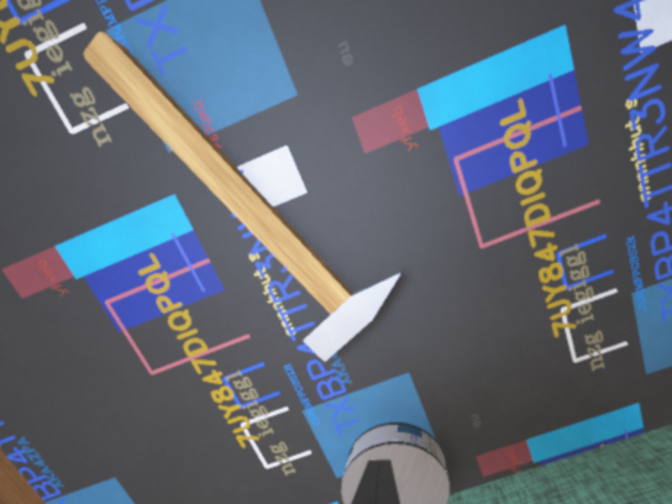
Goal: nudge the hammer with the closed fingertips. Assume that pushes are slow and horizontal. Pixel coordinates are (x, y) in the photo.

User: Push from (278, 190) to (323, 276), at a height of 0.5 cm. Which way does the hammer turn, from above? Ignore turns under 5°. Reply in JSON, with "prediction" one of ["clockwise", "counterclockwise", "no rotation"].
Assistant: {"prediction": "counterclockwise"}
